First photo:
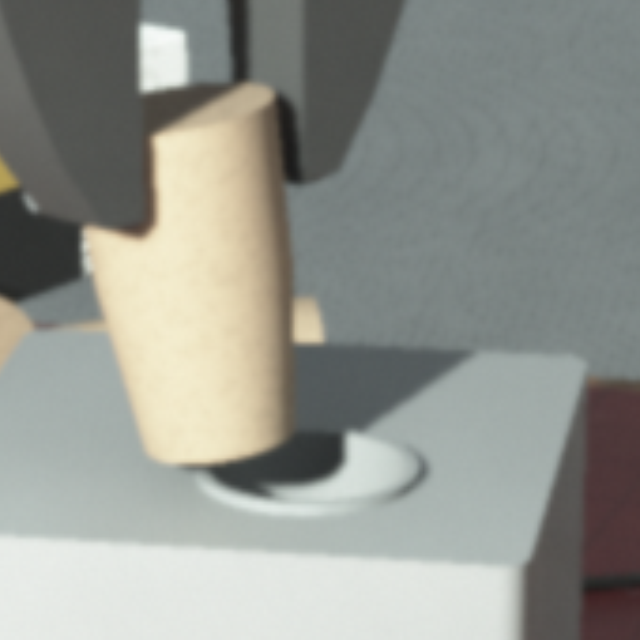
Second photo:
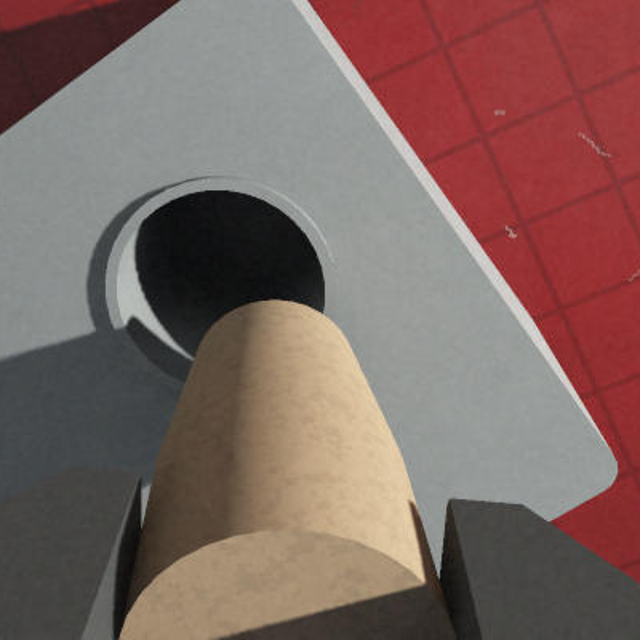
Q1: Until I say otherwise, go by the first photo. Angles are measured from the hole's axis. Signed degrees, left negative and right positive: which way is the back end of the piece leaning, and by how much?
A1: -8°
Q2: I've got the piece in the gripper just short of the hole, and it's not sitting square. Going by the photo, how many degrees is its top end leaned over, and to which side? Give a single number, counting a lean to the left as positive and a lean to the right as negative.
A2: 8°
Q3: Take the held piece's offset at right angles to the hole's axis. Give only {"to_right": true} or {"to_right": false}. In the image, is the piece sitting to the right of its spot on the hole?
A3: {"to_right": false}
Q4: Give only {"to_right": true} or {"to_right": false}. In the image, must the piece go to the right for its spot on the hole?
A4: {"to_right": true}
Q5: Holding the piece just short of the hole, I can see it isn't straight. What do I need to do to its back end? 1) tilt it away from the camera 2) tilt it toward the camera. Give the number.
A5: 2
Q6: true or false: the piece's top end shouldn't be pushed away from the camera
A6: true
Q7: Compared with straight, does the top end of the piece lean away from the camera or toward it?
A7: away
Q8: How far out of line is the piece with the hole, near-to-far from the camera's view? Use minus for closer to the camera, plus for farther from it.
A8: +1.5 mm
